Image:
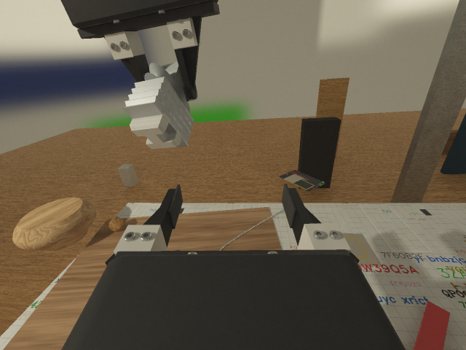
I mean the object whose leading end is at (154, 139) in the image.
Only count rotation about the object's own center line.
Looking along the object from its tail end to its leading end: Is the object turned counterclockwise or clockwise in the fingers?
Clockwise
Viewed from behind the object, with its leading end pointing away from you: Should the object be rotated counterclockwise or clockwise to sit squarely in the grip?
Counterclockwise
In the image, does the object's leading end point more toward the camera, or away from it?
Toward
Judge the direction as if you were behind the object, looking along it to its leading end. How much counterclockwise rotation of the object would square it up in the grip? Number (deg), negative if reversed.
7
